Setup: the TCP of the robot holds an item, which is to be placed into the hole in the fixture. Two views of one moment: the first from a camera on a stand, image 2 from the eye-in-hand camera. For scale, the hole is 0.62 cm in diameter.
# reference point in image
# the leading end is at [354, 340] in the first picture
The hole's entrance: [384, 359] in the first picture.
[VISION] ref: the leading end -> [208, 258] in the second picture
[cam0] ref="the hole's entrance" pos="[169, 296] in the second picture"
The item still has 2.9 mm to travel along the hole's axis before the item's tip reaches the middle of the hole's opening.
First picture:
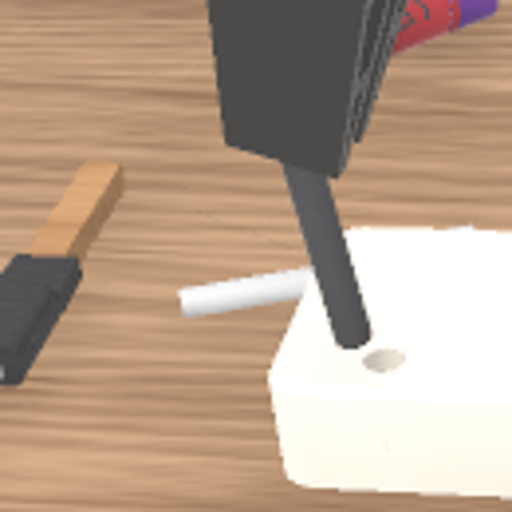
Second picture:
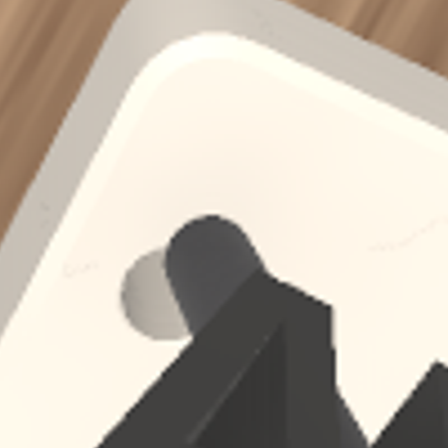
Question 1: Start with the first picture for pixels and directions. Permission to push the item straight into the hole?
Not yet. Tilt the item's back end 6.8° to the right, pivoting on its leading end. Move the item 3.9 mm to the right and 1.6 mm toward the viewer. Then push it straight in.
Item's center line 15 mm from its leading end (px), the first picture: [329, 254]
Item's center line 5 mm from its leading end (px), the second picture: [218, 280]
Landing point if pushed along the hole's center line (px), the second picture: [204, 241]
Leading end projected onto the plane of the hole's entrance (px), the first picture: [357, 356]
